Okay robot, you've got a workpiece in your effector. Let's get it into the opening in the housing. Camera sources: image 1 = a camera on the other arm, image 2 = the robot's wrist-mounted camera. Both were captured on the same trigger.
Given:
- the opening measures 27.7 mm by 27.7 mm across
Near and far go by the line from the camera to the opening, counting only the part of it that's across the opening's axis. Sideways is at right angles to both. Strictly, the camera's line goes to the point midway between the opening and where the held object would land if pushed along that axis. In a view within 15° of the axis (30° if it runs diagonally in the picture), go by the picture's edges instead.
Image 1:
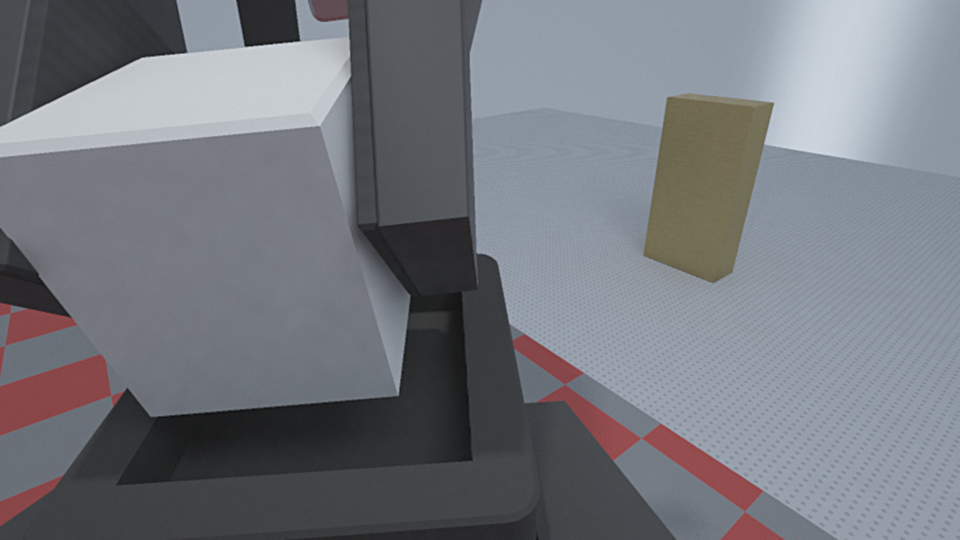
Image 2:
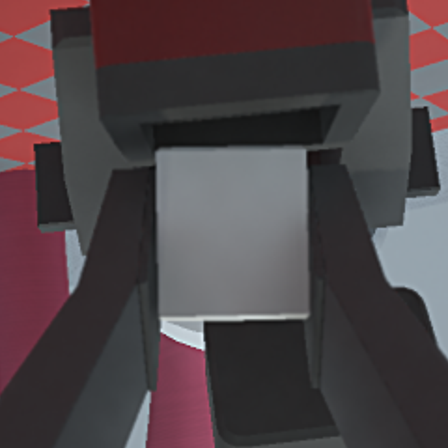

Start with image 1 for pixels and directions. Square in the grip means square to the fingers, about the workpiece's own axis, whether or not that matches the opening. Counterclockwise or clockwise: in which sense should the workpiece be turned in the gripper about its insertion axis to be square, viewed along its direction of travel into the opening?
Counterclockwise
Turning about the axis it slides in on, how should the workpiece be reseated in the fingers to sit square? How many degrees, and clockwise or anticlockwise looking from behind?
2 degrees anticlockwise
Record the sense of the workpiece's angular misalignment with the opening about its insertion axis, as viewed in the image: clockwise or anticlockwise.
clockwise
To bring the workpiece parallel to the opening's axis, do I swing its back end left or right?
Right
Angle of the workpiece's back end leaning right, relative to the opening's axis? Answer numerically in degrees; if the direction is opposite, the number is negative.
-5
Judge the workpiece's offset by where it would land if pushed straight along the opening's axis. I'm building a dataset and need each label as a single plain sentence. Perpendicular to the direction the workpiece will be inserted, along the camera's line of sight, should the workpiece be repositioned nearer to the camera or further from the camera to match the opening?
It should be repositioned nearer to the camera.
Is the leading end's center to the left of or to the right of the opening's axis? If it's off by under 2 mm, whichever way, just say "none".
none
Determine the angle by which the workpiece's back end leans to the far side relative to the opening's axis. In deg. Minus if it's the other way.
-2
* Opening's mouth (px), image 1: (330, 353)
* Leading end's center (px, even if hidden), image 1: (306, 324)
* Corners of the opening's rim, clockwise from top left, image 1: (239, 283), (460, 272), (472, 460), (115, 485)
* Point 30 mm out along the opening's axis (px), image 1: (251, 27)
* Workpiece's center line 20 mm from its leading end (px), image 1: (228, 132)
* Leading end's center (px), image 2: (228, 155)
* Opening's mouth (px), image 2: (239, 134)
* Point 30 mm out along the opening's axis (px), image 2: (259, 334)
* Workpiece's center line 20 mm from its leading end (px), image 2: (231, 290)
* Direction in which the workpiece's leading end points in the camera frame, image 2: [-0.02, -1.00, 0.03]
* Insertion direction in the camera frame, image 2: [-0.09, -0.99, 0.10]
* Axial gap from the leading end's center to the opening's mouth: 3 mm
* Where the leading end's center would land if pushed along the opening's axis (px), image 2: (226, 134)
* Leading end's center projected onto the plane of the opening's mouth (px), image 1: (313, 348)
